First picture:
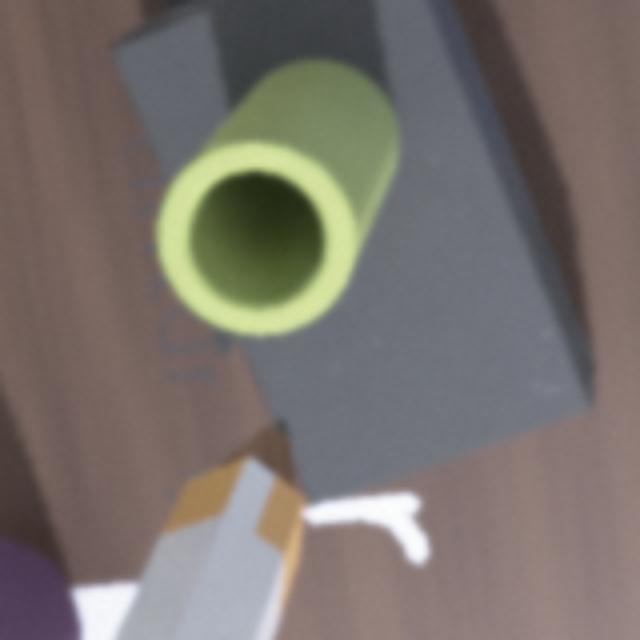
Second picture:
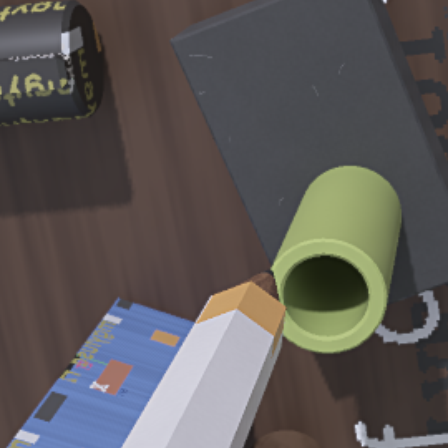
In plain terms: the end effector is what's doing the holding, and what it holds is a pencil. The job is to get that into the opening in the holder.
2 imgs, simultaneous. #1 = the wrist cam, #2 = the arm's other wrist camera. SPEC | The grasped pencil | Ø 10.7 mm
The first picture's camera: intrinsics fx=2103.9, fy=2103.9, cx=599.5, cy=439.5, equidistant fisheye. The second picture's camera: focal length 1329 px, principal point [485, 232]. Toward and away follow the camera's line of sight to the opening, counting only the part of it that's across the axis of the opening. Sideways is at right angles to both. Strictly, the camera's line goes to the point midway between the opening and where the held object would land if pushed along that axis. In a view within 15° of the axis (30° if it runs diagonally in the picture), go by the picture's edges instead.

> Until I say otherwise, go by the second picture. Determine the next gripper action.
Move the pencil 8.9 mm to the right and 8.7 mm further from the camera. Then slide it straight in.
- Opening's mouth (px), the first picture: [255, 238]
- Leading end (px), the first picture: [281, 423]
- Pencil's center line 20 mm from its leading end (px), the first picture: [244, 515]
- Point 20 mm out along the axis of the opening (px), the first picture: [219, 295]
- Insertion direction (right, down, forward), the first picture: [0.00, -0.34, 0.94]
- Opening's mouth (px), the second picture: [325, 297]
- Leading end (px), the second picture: [269, 272]
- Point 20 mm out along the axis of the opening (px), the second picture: [310, 345]
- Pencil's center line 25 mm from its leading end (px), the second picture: [240, 333]
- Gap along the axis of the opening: 21.2 mm
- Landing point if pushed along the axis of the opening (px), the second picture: [289, 228]
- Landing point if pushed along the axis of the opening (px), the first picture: [313, 351]
